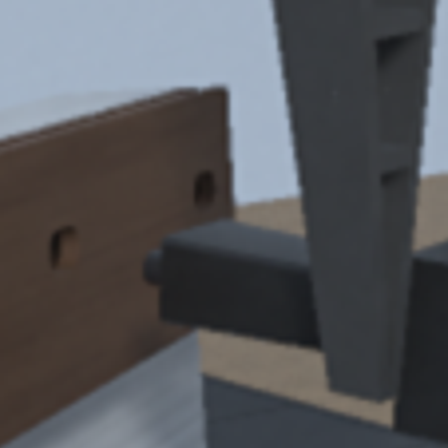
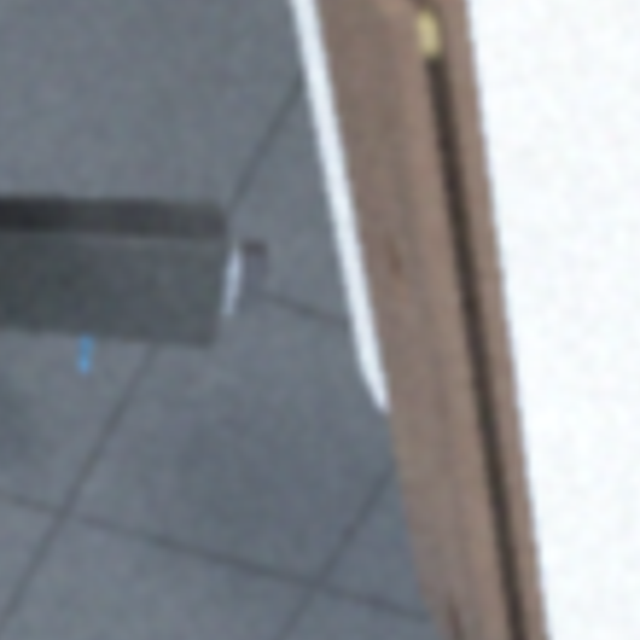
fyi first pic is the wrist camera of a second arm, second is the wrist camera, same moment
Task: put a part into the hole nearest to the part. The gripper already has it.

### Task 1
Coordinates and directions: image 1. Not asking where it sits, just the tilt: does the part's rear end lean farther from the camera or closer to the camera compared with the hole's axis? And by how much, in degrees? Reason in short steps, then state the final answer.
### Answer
If it were straight, the part would be seen about 69° from end-on
It's seen about 53° from end-on
Its rear end leans 69 - 53 = 16° closer to the camera, so its tip points farther from the camera
Answer: 16° closer
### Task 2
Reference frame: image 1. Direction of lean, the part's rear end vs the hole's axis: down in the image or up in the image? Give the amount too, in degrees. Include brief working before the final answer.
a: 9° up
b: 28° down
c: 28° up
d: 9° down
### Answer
Tip at (163, 264)
30 mm back along its center line: (344, 300)
If it were straight, that would be at (375, 261)
The difference has a component of 37.7 px down in the image
At about 7.62 px/mm, that's 37.7 / 7.62 = 4.9 mm
Its rear end leans asin(4.9 / 30) = 9° that way, so its tip points up in the image
Answer: d
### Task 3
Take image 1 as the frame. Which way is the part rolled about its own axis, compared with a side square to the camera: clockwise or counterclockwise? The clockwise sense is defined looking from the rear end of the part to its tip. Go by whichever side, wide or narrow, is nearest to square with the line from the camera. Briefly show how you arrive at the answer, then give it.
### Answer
Across its tip, its midline runs from (162, 281) to (163, 247)
Square to the camera, that would run from (159, 281) to (166, 247)
So it's rolled about 18° counterclockwise
Answer: Counterclockwise
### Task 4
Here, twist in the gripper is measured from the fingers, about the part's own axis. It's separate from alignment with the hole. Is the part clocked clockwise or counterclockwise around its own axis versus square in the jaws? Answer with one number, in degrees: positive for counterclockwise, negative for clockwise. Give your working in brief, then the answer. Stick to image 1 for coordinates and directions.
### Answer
Across its tip, its midline runs from (162, 281) to (163, 247)
Square in the fingers, that would run from (162, 281) to (163, 247)
So it's rolled about 0°
Answer: 0
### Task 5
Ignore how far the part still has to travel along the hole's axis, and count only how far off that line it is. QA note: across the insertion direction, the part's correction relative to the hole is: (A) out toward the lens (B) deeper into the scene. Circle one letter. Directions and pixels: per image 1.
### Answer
B
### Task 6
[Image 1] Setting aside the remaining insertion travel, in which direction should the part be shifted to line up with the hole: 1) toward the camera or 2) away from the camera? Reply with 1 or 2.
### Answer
2
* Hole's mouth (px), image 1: (64, 250)
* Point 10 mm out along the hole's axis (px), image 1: (128, 249)
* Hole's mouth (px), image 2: (396, 268)
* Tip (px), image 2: (262, 277)
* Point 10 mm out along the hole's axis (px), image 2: (318, 290)
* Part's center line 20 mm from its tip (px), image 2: (100, 267)
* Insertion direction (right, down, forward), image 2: [0.96, -0.27, 0.01]
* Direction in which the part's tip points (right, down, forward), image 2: [1.00, 0.06, 0.07]
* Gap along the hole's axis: 16.2 mm
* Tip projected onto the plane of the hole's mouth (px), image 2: (388, 242)
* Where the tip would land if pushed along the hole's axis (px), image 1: (57, 266)
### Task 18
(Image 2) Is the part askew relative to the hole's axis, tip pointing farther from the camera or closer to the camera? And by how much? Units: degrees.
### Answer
4° farther
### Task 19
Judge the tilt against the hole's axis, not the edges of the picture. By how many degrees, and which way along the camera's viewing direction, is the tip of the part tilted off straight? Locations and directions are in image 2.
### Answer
4° away from the camera
